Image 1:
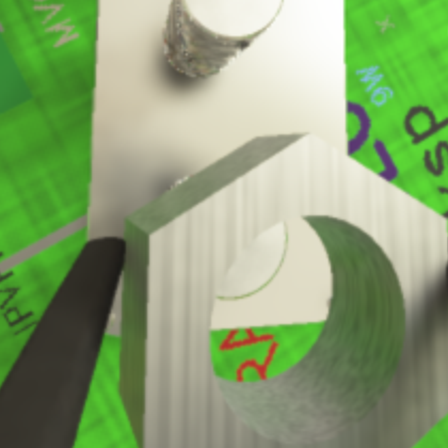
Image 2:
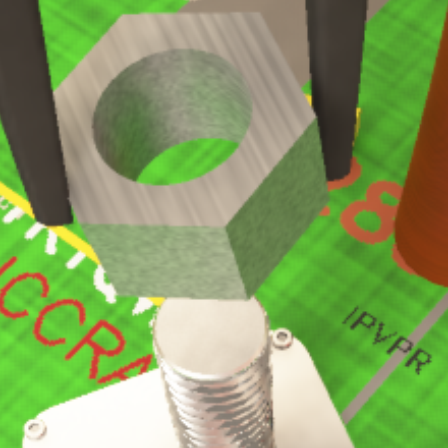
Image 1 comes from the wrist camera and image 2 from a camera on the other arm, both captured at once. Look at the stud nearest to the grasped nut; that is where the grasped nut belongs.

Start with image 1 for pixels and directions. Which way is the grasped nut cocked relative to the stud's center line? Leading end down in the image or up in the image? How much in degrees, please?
up, 1°
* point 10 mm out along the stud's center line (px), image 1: (241, 246)
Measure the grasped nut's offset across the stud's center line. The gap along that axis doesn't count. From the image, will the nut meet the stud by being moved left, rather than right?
No
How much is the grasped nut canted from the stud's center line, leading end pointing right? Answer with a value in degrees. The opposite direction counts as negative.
-8
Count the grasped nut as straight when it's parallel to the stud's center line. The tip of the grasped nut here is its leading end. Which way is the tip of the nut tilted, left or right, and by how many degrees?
Left, 8 degrees
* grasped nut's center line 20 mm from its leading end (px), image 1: (312, 324)
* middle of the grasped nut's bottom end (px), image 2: (200, 199)
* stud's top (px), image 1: (232, 239)
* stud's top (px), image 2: (210, 326)
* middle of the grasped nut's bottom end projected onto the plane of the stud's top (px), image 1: (221, 256)
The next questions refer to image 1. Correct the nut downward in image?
No
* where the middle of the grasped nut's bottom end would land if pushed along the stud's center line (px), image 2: (214, 309)
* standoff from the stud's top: 33 mm
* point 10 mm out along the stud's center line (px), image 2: (206, 297)
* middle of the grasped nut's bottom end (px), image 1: (255, 289)
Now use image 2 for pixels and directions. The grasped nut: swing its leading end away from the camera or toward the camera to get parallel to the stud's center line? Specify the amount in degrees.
toward, 1°
